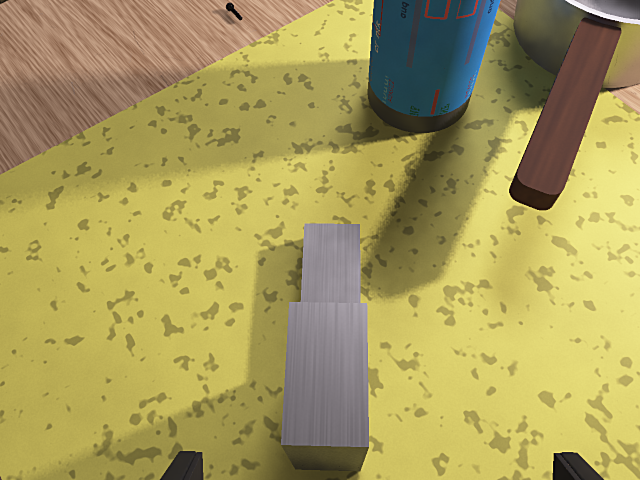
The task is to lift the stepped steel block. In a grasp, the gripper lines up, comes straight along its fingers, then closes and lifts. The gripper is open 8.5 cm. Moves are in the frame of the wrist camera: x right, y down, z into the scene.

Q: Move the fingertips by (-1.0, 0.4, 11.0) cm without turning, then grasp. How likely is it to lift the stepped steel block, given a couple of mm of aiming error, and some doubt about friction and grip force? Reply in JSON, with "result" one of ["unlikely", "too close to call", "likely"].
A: {"result": "likely"}
